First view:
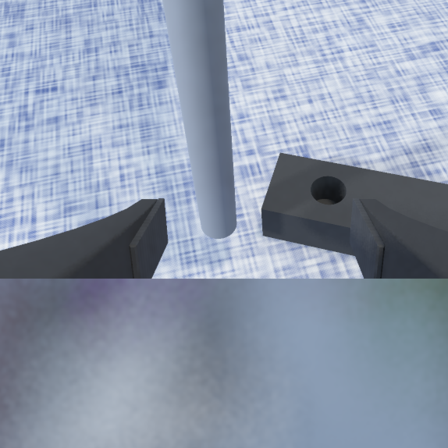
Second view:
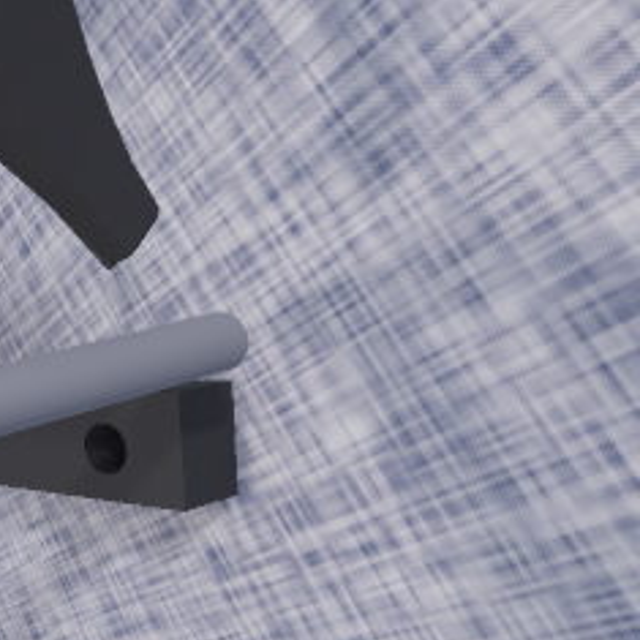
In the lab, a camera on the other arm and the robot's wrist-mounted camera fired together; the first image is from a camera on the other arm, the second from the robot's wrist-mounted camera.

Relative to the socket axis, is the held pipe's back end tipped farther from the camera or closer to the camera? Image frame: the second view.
farther
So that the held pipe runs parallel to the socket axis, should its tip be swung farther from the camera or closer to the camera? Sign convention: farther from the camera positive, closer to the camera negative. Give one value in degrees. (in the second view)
2
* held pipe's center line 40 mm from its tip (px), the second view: [63, 383]
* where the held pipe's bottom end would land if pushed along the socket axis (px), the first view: [219, 226]
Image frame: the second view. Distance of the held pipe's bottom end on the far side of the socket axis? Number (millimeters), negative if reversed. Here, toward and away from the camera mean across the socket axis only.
-35.5
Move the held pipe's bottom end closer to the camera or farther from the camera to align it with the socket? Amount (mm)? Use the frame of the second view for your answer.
farther, 35.5 mm
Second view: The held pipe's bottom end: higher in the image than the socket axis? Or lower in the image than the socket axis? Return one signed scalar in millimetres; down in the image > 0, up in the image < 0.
-16.2
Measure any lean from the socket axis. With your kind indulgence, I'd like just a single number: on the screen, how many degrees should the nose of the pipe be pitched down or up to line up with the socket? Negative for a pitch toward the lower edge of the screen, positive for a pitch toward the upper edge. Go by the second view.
-2°
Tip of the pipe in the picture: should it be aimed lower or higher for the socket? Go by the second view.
lower
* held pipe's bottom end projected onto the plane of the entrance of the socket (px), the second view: [226, 340]
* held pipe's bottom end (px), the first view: [218, 223]
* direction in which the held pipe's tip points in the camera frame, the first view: [-0.01, 0.57, 0.82]
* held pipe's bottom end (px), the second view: [220, 341]
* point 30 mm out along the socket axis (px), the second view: [5, 475]
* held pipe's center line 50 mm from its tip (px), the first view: [204, 102]
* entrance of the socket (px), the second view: [104, 448]
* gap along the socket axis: 1.7 mm
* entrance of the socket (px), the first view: [328, 190]
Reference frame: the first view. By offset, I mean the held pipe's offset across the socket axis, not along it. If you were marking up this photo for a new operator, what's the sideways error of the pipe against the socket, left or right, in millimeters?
Left, 36.4 mm
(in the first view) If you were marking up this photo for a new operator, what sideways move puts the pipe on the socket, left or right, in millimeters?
Right, 36.4 mm
